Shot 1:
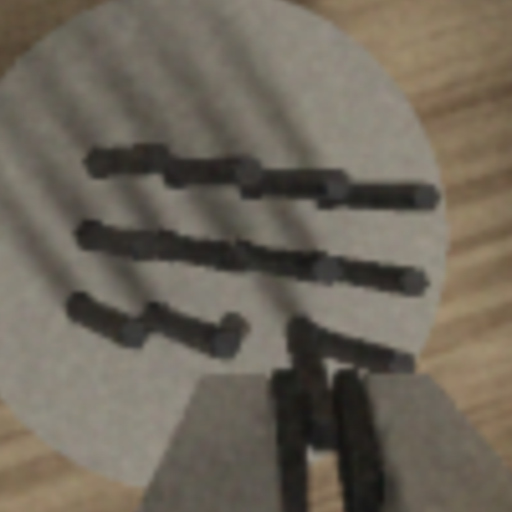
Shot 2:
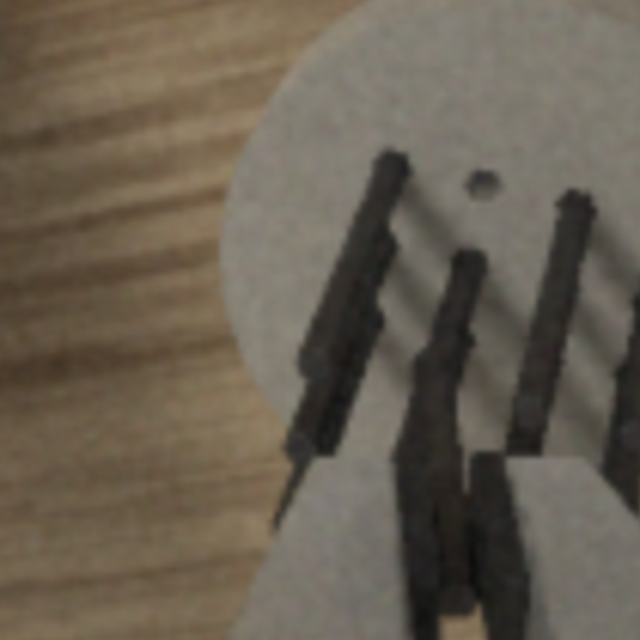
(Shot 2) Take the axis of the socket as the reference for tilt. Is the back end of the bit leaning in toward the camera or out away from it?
toward
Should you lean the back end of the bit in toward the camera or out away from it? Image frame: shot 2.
away
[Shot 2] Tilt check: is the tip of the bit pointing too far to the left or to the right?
left
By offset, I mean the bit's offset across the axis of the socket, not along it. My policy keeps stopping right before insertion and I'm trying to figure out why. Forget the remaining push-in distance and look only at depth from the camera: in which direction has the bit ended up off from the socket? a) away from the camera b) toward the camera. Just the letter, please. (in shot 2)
a
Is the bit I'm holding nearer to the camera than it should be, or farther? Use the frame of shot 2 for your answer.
It's farther than it should be.
